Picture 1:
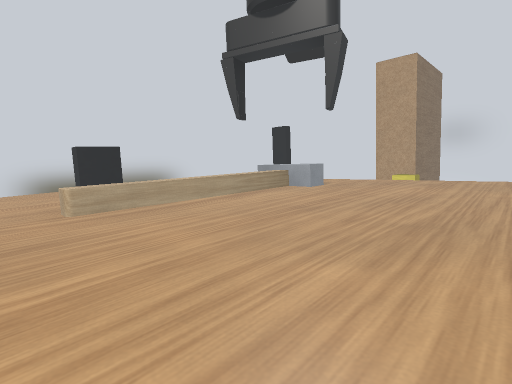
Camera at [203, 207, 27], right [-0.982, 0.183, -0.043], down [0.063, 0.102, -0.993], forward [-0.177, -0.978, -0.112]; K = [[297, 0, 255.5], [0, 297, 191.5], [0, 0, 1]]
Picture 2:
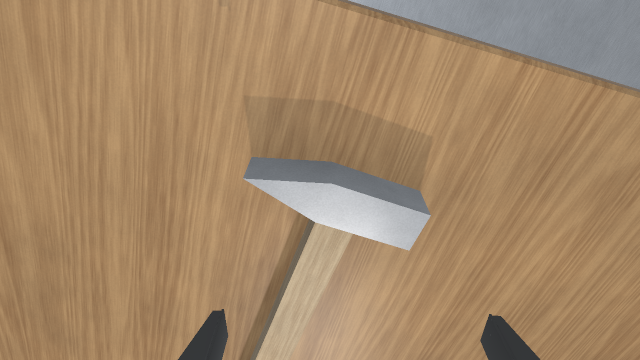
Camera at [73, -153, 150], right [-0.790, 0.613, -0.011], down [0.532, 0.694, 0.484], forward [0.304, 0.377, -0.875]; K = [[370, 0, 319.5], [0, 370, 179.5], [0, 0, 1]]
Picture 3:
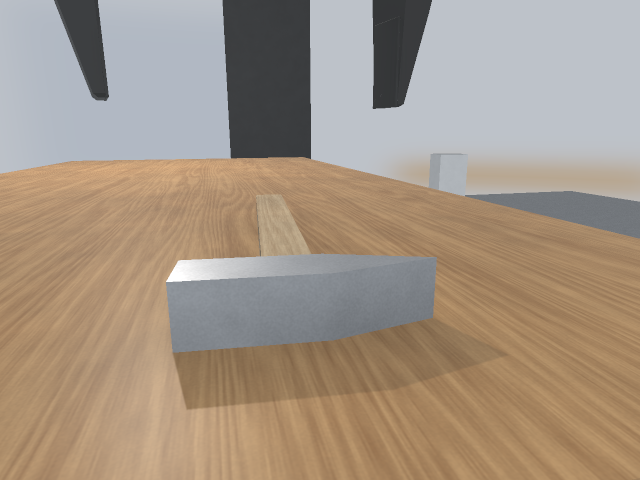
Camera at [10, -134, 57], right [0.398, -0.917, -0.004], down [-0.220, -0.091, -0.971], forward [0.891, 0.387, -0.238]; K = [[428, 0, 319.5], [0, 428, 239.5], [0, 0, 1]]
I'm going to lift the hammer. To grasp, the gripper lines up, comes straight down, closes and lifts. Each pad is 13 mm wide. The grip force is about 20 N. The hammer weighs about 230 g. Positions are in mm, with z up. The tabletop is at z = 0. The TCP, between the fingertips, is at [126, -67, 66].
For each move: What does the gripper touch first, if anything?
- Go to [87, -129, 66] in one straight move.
Nothing
